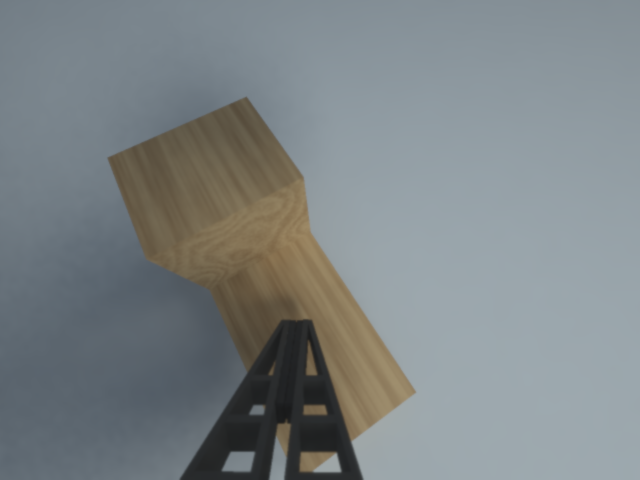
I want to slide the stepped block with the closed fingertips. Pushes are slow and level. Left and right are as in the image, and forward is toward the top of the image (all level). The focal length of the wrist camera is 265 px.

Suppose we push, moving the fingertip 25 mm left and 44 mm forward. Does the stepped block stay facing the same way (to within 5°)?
Yes

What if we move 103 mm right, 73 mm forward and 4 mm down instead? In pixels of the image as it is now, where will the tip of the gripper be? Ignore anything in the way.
(522, 164)

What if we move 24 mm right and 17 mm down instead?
(359, 330)
